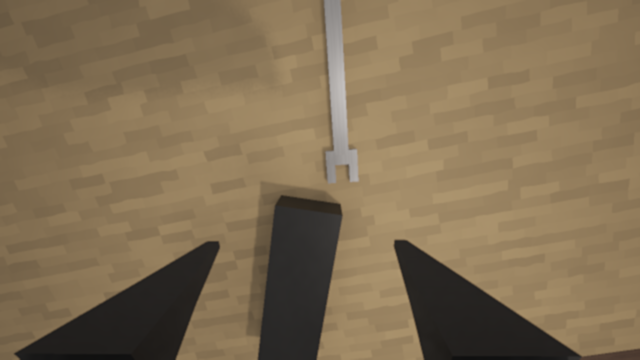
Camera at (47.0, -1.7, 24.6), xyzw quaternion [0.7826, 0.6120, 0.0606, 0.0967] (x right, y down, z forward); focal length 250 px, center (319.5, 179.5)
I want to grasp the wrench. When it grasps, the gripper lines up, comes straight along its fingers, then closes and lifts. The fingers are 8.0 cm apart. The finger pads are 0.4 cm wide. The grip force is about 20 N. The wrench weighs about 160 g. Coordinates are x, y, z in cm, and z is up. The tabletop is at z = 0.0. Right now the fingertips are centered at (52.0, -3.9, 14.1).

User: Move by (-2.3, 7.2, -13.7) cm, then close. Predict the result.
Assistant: A finger hits the wrench on the way in.

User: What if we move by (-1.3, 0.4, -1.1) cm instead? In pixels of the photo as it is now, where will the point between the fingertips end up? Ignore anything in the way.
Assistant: (308, 207)

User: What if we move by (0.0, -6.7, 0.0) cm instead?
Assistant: (170, 272)

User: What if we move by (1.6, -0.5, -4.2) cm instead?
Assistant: (309, 235)

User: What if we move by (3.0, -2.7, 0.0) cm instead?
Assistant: (269, 309)
